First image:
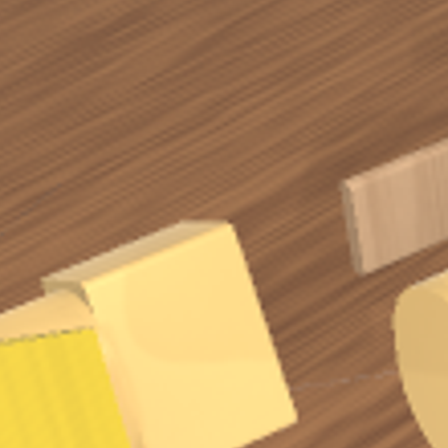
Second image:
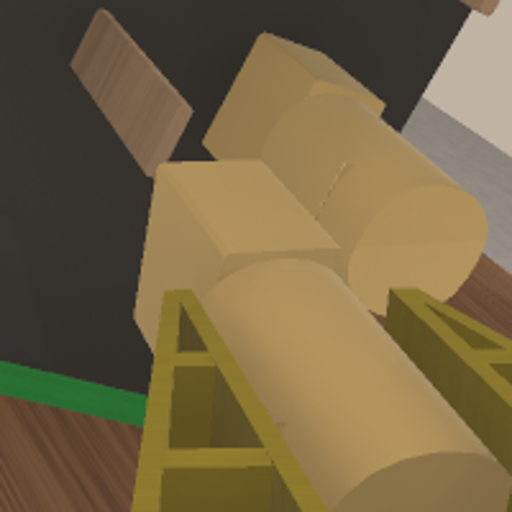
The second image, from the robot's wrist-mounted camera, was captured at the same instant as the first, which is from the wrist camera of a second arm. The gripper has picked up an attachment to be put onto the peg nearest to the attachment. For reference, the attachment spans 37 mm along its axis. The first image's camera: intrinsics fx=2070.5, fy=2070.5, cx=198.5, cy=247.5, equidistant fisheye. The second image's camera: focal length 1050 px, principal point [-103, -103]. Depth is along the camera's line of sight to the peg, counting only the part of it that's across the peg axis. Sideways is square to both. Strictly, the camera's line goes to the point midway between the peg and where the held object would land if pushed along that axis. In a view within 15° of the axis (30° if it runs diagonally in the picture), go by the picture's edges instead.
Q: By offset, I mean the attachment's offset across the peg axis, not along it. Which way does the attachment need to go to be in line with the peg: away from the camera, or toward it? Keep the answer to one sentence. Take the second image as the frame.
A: It needs to go toward the camera.

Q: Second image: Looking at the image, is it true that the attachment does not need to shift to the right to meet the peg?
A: No

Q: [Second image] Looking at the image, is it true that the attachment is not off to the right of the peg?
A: Yes

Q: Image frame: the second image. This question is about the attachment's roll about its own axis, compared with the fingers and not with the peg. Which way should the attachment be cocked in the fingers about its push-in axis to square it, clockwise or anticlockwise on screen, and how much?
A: anticlockwise, 4°

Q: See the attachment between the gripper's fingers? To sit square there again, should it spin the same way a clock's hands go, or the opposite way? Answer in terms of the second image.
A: It should spin the opposite way to a clock's hands, by 4°.

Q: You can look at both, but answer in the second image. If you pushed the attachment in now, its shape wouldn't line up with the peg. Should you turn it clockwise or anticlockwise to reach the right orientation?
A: Turn it clockwise.

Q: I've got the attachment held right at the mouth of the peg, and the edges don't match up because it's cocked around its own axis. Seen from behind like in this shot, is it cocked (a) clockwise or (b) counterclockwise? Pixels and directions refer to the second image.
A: b
